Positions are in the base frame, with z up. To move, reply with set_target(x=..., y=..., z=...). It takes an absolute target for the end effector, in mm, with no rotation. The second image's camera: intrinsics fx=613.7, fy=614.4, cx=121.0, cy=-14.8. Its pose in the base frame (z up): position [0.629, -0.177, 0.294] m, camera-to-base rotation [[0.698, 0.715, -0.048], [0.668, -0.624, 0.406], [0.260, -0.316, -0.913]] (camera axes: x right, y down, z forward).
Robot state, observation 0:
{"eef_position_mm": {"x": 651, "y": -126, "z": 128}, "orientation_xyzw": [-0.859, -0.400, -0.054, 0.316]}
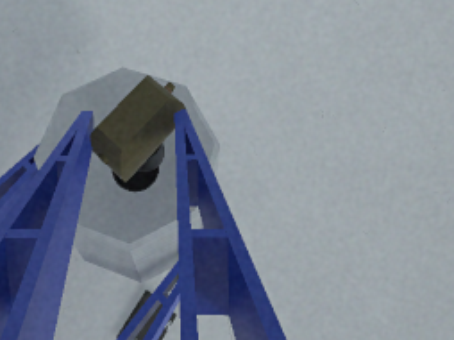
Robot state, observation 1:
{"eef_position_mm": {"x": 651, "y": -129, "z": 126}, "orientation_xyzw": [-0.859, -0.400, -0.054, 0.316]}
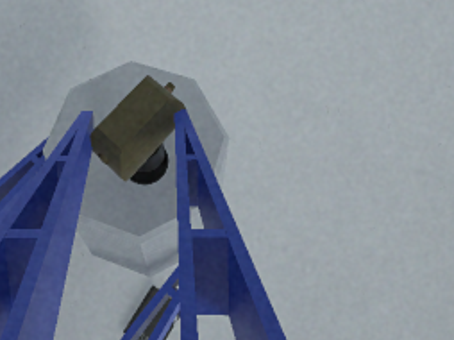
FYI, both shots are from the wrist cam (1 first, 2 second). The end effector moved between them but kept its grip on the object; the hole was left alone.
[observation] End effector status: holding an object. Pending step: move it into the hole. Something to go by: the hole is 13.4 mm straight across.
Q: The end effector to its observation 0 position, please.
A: set_target(x=651, y=-126, z=128)
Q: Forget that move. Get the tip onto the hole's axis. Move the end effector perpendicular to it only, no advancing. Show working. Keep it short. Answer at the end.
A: Now at {"x": 651, "y": -129, "z": 126}
Move by {"x": 1, "y": -1, "z": 0}
x: 651 + 1 = 652
y: -129 - 1 = -130
z: 126 + 0 = 126
=> set_target(x=652, y=-130, z=126)
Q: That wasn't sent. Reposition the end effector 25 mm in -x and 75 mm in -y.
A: set_target(x=626, y=-204, z=126)
